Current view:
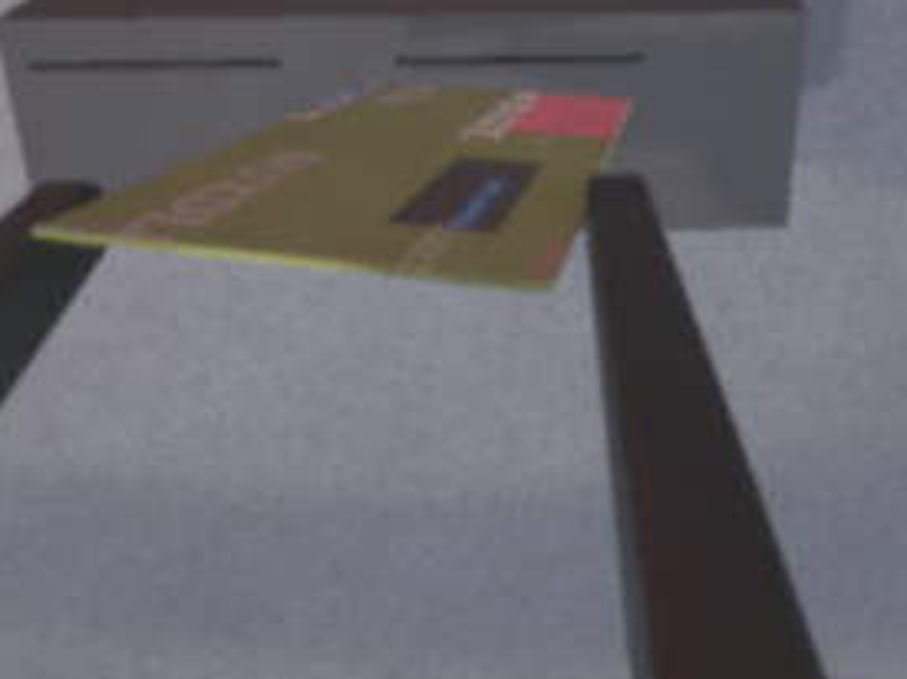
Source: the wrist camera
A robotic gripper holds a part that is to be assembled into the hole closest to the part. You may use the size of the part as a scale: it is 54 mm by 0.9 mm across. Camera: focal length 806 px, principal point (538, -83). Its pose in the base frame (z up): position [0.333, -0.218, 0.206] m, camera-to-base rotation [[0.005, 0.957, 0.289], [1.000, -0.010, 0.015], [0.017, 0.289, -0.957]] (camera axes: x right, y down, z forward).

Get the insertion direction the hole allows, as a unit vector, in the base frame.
[0.00, 0.00, -1.00]
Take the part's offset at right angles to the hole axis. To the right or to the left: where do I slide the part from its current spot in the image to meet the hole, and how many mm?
To the right, 5 mm
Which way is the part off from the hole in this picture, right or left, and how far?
Left, 5 mm
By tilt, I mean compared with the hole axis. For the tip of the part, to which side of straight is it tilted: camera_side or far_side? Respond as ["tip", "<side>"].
["tip", "far_side"]
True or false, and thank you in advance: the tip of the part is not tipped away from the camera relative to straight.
False
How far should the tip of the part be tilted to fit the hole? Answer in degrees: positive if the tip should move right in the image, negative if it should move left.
-13°
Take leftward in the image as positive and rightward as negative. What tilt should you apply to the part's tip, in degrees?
13°
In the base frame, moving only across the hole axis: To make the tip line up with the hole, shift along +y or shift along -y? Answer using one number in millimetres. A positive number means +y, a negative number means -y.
5
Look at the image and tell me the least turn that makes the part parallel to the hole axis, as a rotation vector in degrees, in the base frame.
[-12, 18, 0]
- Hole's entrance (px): (519, 60)
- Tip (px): (495, 92)
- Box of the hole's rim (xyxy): [399, 56, 639, 65]
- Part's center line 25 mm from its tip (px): (459, 119)
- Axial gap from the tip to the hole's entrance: 17 mm
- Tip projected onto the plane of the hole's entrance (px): (498, 55)
